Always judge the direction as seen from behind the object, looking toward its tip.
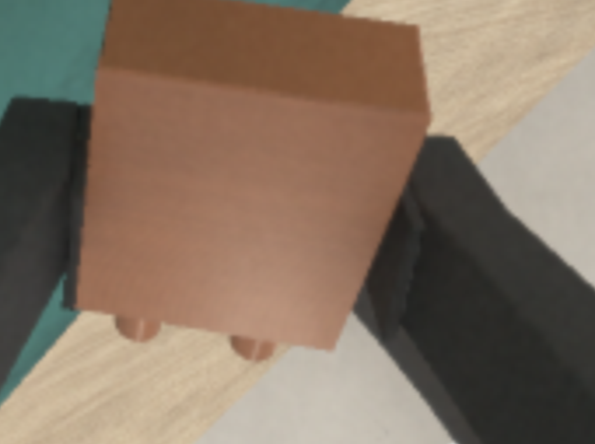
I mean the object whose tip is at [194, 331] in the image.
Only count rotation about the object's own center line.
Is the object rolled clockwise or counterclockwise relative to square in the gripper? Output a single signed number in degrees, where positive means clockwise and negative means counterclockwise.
+4
